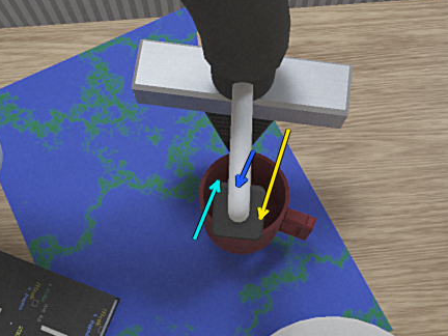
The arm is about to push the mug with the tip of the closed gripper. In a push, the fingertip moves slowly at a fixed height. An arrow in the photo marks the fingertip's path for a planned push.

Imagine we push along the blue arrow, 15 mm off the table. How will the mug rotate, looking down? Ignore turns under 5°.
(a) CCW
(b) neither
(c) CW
a

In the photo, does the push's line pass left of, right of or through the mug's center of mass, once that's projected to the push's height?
Left of it

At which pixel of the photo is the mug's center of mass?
(248, 209)
